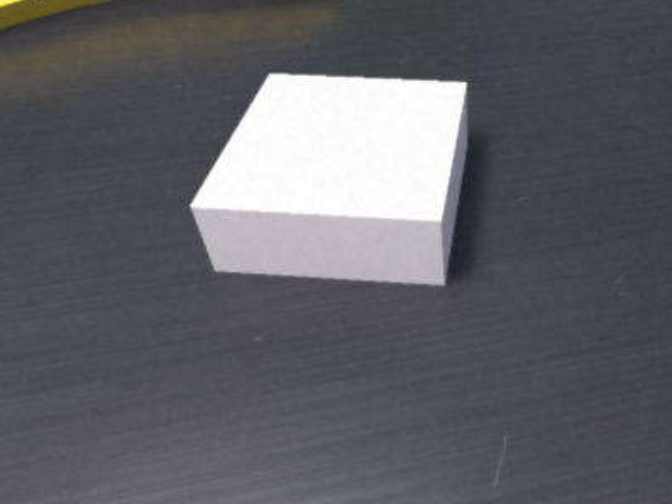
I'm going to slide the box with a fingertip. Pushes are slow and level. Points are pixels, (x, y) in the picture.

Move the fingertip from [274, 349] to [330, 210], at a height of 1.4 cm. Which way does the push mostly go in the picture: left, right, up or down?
up

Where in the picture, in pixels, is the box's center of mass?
[349, 170]

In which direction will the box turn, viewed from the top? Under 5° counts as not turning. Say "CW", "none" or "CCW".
none
